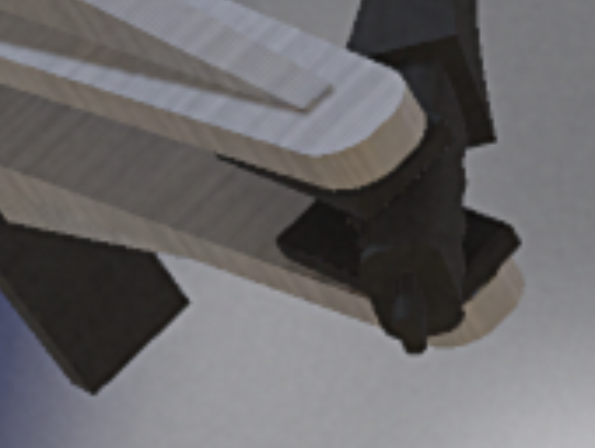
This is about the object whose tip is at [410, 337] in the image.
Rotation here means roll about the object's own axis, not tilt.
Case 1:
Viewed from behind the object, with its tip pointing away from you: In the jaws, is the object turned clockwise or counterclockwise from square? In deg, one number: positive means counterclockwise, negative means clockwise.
+9
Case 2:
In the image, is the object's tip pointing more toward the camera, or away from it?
toward
